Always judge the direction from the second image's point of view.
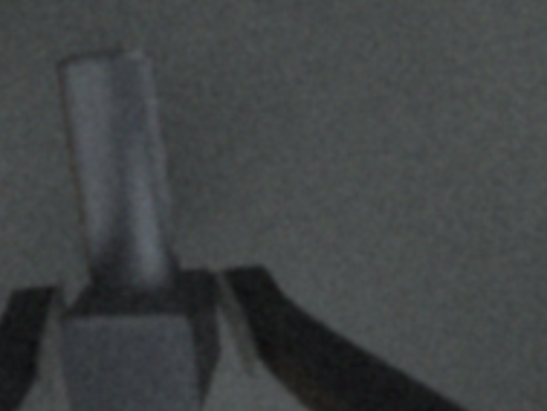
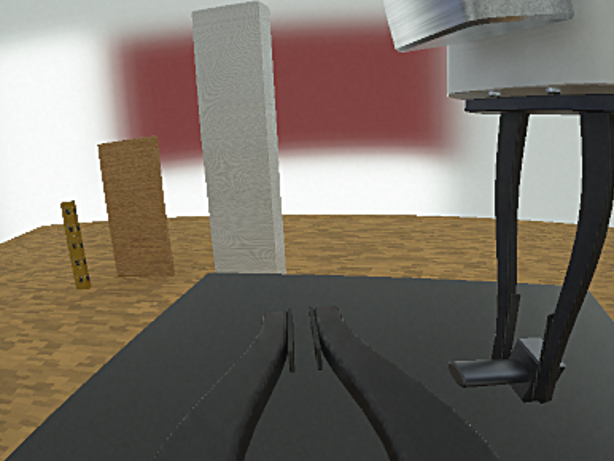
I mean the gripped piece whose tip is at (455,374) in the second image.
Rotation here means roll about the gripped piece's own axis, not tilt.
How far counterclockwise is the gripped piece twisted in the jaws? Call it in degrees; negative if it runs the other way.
-15.6

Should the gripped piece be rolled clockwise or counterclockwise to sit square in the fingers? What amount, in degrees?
Counterclockwise, 15.6°
